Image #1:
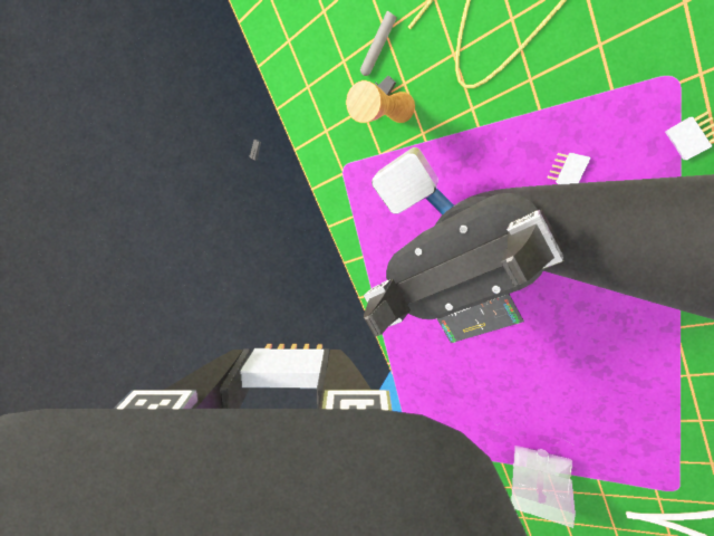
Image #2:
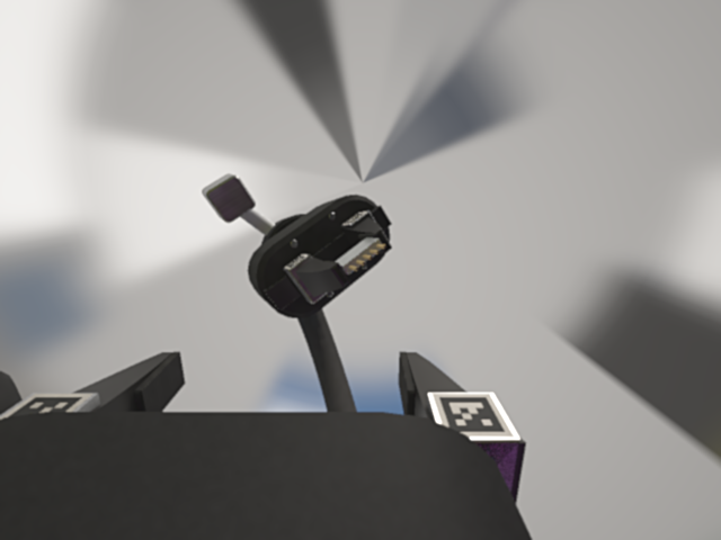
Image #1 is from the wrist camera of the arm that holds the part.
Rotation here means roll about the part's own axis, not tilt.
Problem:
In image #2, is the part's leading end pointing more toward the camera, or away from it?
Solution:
Toward
